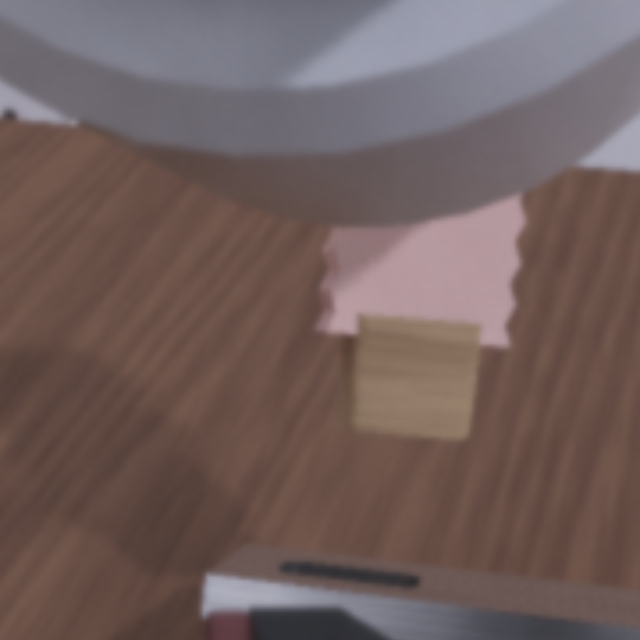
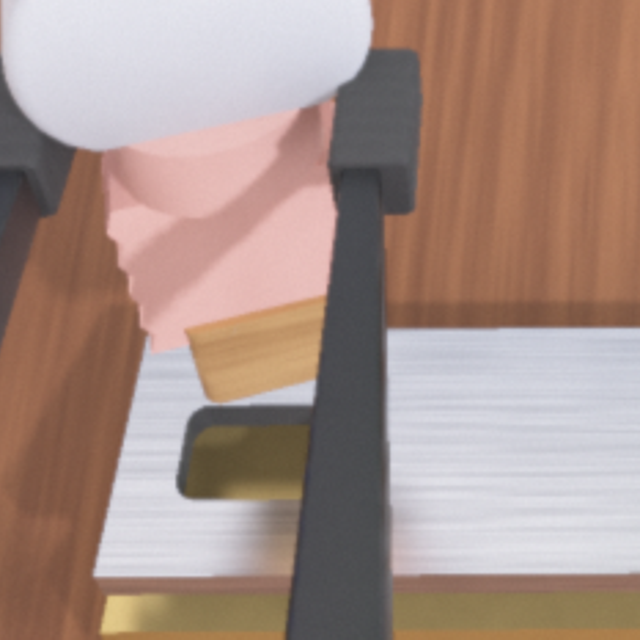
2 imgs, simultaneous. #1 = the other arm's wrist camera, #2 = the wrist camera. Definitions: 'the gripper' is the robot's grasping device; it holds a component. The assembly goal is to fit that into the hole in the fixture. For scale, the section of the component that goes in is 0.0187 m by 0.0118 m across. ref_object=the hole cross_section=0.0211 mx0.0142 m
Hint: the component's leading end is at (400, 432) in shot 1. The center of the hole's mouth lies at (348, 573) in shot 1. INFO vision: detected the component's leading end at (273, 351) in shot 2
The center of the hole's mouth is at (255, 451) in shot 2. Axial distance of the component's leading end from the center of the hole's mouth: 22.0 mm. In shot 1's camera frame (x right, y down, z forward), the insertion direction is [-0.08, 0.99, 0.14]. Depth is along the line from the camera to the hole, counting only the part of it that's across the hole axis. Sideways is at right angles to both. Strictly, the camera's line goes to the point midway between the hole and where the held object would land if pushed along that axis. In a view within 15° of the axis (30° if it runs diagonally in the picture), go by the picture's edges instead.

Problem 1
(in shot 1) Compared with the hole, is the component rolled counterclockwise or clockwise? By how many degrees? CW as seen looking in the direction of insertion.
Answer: counterclockwise, 16°

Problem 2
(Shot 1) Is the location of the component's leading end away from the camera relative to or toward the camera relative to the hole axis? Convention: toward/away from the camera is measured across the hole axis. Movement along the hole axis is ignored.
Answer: away

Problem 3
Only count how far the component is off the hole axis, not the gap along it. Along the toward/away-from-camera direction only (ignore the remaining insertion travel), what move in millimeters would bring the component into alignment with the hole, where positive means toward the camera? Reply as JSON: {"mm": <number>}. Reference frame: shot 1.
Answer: {"mm": 2.3}

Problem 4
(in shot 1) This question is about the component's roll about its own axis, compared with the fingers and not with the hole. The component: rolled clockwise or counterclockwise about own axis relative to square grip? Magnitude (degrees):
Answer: counterclockwise, 16°
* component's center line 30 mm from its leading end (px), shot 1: (422, 231)

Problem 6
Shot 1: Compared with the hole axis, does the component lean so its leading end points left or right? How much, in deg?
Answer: 0°
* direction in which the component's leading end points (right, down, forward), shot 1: [-0.08, 0.99, 0.14]
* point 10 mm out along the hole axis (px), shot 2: (245, 416)
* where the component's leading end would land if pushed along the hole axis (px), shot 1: (384, 575)
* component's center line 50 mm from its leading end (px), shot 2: (211, 100)
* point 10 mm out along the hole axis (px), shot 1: (356, 509)

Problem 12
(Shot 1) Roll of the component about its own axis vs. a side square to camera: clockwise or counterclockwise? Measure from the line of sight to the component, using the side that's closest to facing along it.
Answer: counterclockwise
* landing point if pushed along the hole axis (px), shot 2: (293, 433)
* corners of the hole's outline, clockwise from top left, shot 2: (189, 405), (334, 404), (324, 499), (171, 500)

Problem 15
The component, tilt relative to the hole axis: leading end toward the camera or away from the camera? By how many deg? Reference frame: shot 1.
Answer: 0°
